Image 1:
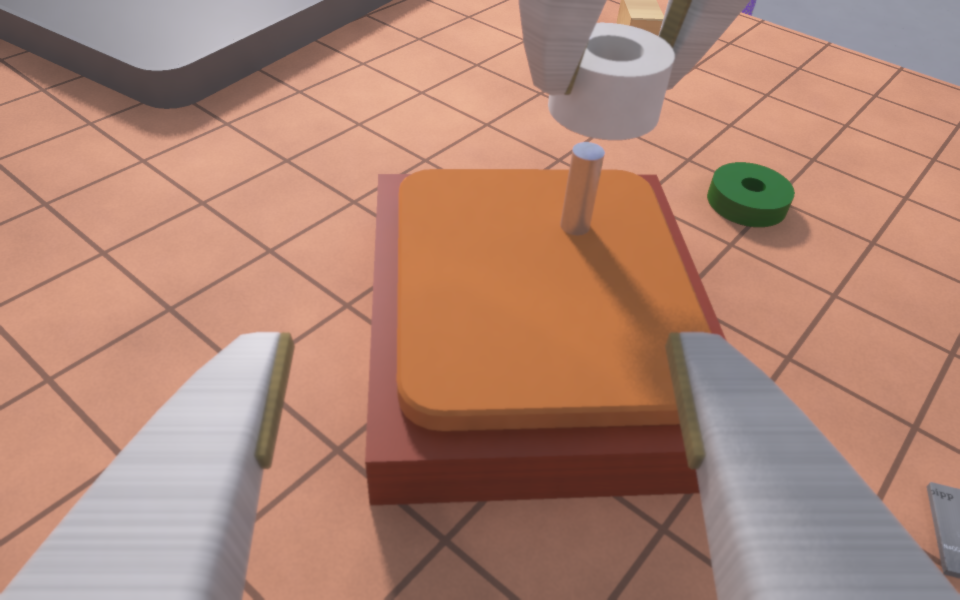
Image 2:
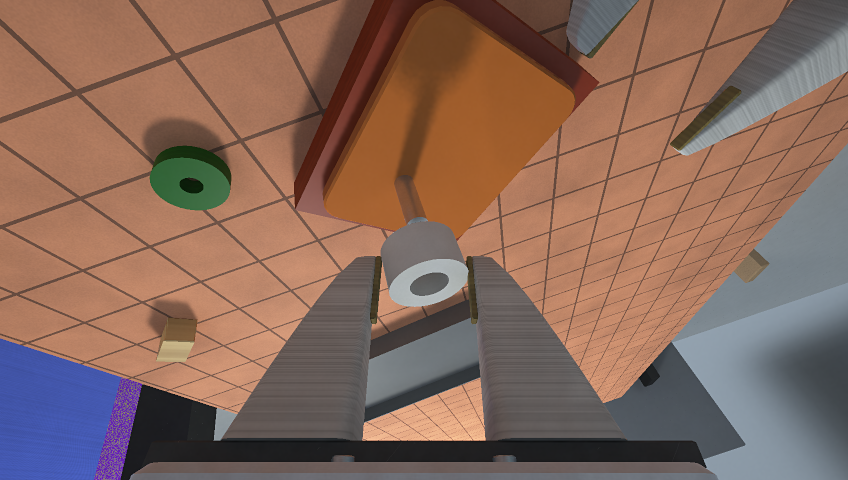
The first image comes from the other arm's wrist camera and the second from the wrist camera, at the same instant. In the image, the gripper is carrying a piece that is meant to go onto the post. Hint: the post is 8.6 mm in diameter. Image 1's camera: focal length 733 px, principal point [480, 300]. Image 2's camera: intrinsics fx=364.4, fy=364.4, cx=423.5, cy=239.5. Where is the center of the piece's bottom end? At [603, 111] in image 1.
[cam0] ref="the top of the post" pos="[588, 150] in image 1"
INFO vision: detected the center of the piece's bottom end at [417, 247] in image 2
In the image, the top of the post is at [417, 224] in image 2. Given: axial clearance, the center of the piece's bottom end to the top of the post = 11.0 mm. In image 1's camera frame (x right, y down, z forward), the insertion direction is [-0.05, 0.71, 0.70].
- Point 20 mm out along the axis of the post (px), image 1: [601, 81]
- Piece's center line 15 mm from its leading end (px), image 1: [613, 55]
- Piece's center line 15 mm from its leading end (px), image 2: [428, 280]
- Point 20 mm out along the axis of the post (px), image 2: [431, 264]
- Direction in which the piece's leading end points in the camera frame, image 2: [-0.25, -0.75, 0.61]
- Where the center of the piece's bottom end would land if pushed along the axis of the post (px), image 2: [411, 225]
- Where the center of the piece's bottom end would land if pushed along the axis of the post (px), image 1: [596, 148]

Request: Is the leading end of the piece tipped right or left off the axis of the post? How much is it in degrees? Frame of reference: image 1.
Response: 0°

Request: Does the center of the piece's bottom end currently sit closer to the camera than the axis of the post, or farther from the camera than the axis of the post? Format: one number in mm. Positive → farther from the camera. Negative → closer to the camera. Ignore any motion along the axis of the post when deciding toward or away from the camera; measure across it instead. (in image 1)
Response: 2
